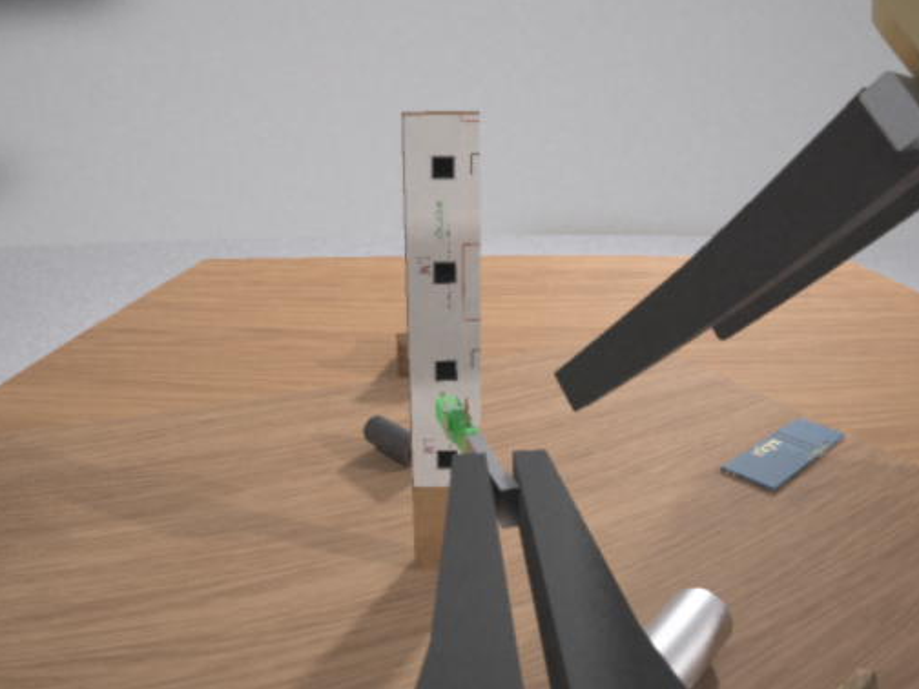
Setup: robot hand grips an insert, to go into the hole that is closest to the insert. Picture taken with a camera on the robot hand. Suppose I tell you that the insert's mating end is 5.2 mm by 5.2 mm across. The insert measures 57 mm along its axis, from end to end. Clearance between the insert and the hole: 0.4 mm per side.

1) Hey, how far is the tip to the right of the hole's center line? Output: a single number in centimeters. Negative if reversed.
-0.06

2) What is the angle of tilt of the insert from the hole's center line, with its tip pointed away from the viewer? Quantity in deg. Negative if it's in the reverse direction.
+5

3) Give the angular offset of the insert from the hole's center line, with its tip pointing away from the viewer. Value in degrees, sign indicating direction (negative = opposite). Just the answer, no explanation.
+5

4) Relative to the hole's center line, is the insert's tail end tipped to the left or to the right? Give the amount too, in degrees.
Right, 10°

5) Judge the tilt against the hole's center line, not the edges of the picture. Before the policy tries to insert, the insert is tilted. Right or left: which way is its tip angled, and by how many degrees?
Left, 10 degrees

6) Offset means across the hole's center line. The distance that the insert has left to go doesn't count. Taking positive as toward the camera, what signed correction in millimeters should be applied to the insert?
-1.9 mm

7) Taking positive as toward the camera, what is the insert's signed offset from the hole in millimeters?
+1.9 mm

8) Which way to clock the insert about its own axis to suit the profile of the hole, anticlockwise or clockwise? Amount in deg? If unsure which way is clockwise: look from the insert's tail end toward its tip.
Clockwise, 1°
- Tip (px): [445, 406]
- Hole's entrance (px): [446, 370]
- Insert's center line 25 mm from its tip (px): [468, 442]
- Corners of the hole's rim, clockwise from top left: [435, 361], [456, 360], [456, 380], [435, 380]
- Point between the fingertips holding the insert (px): [498, 473]
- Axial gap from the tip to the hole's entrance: 2.93 cm
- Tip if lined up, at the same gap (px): [448, 413]
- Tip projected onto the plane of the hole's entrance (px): [443, 364]
